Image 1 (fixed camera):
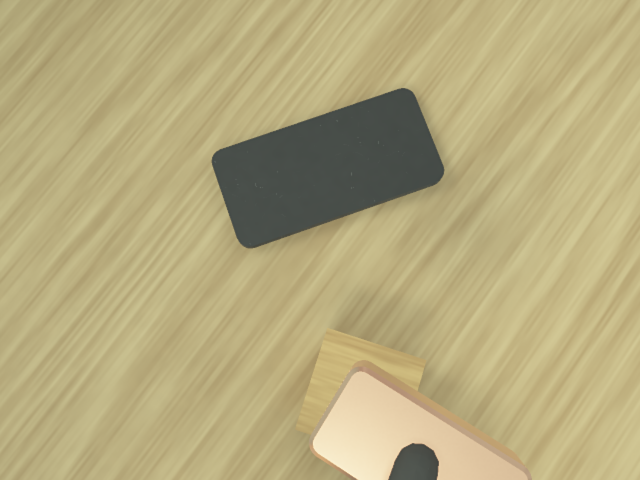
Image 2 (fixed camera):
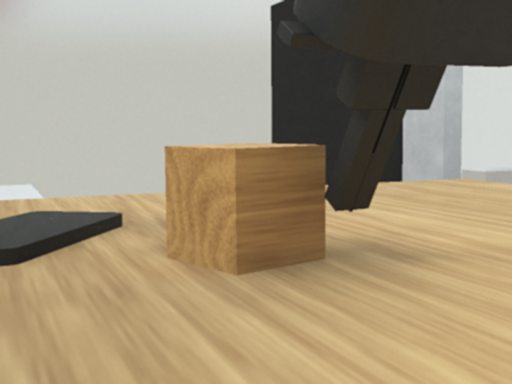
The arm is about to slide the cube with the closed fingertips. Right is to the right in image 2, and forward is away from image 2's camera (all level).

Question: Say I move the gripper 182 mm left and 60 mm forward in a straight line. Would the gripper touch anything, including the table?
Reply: Yes
